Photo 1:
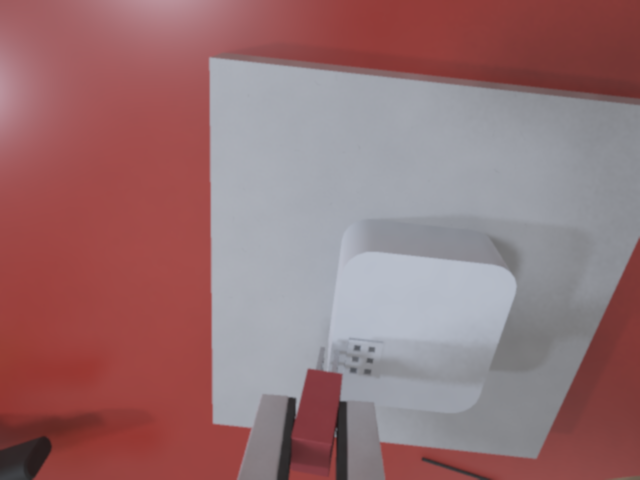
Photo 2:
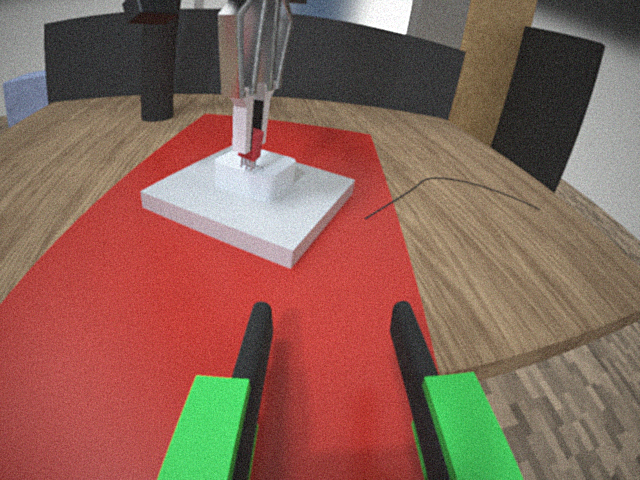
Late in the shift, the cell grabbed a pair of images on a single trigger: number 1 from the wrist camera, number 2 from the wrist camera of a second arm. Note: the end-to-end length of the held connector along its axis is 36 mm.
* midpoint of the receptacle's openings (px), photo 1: x=362, y=360
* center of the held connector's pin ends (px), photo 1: x=329, y=359
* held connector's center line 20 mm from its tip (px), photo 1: x=319, y=409
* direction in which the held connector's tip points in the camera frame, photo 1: [0.16, -0.55, 0.82]
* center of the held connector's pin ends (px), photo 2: x=247, y=167
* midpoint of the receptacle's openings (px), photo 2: x=255, y=167
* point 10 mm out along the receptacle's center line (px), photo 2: x=256, y=156
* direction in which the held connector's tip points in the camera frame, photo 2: [-0.22, 0.71, 0.67]
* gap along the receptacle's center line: 3.0 mm
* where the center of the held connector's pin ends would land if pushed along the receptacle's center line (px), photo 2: x=247, y=171
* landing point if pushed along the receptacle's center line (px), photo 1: x=329, y=354
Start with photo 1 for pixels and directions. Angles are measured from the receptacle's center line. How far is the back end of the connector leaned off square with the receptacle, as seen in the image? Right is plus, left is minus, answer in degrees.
-7°
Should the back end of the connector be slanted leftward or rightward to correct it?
It should be slanted rightward.
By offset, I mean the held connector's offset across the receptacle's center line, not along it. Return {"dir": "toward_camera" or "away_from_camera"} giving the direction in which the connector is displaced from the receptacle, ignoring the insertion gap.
{"dir": "toward_camera"}
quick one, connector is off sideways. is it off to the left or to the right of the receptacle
to the left
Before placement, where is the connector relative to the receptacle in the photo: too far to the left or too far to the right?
It's too far to the left.
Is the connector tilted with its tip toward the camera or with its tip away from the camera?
It's tilted 6° with its tip toward the camera.
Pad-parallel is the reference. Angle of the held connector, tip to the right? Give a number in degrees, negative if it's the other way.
6
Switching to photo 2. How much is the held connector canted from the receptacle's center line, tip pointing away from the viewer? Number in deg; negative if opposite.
9
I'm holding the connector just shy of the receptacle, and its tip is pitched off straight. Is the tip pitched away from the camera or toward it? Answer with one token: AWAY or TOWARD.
AWAY
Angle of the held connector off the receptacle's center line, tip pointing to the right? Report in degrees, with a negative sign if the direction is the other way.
-3
